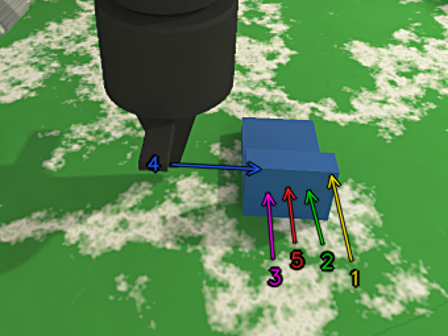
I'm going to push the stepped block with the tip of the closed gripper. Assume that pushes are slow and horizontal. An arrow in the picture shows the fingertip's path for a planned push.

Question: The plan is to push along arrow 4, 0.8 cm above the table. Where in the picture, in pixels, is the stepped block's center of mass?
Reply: (282, 167)

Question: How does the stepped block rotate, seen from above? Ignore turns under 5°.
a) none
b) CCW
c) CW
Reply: a
